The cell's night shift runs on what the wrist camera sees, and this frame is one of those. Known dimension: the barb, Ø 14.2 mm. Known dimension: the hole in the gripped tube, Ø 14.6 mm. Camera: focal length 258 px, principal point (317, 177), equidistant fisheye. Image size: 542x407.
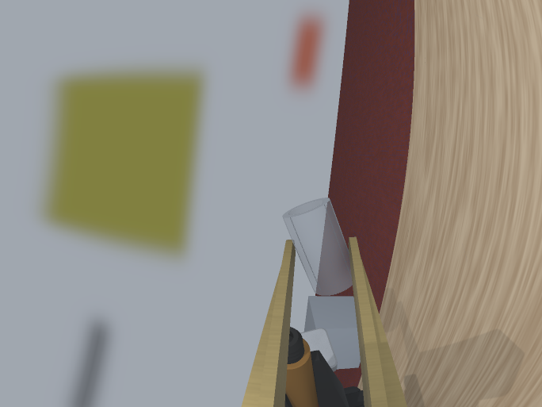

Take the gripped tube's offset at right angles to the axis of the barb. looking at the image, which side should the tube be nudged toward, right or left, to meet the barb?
left

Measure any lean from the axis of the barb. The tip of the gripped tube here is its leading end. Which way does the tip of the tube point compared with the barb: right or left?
Right

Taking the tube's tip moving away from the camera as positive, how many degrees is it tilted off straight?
-20.1°

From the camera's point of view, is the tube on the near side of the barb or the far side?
The far side.

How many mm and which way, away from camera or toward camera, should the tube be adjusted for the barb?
17.0 mm toward the camera.

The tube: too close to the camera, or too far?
Too far
